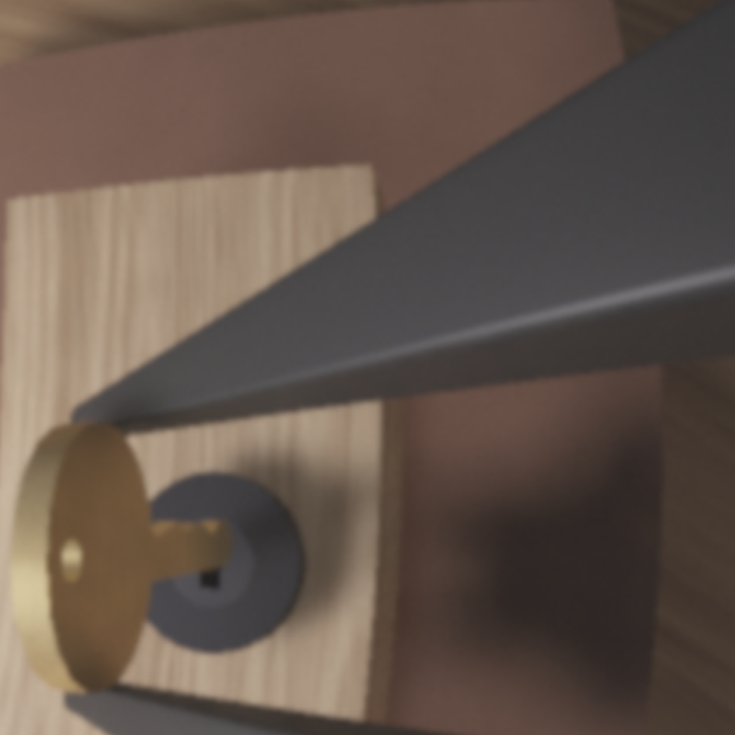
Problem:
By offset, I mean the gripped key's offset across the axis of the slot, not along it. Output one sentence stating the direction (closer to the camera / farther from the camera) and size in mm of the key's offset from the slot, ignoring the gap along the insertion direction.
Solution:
The key is 2.3 mm closer to the camera.

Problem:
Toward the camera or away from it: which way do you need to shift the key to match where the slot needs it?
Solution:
Away

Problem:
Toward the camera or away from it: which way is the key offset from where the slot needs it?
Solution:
Toward

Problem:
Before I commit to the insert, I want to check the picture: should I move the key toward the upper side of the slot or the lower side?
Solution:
Move it toward the lower side in the picture.

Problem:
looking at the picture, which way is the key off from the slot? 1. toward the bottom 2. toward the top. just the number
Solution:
2

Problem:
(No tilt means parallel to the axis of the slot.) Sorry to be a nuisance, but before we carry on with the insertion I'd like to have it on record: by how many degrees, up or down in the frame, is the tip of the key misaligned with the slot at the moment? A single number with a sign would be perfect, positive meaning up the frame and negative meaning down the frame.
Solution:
+3.8°
